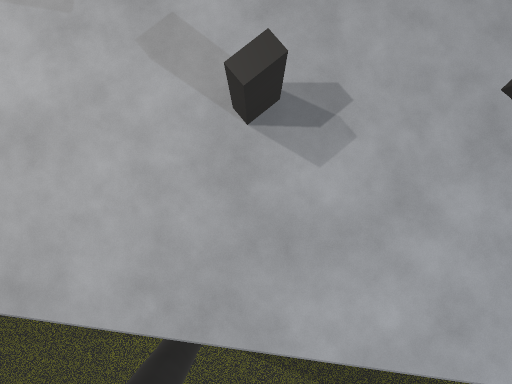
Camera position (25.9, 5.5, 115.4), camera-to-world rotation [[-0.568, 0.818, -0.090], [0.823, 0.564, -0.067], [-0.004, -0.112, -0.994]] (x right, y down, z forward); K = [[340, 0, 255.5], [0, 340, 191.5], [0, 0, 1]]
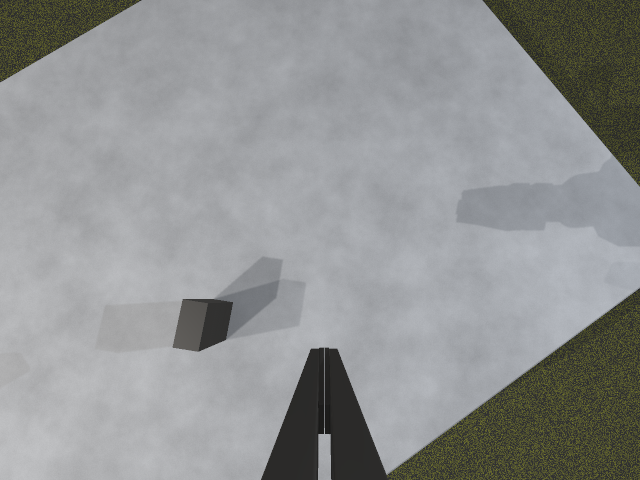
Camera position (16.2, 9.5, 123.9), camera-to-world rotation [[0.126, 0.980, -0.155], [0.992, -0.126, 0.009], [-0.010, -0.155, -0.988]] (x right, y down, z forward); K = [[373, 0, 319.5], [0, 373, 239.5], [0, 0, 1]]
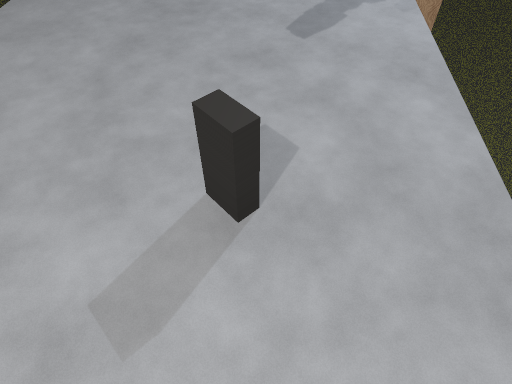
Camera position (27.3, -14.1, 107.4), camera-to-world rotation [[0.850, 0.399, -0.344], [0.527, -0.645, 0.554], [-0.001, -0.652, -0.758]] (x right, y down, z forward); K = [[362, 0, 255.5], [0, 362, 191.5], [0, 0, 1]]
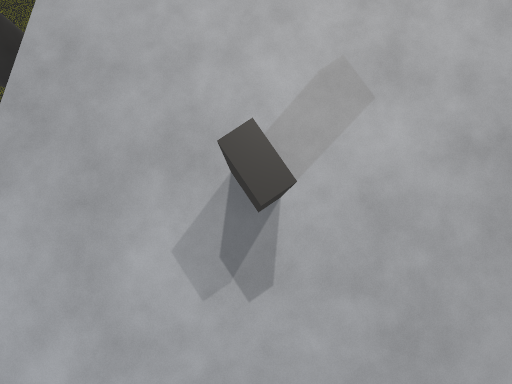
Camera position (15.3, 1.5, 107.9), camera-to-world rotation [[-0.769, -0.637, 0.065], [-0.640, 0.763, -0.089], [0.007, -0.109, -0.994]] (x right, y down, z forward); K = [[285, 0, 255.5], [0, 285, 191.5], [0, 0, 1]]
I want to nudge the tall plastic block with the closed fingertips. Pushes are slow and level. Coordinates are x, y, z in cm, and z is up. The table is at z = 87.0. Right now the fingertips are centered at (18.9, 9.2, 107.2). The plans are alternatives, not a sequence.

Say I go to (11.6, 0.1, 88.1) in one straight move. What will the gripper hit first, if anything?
The tall plastic block

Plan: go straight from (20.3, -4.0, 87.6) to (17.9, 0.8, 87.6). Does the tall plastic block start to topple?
No
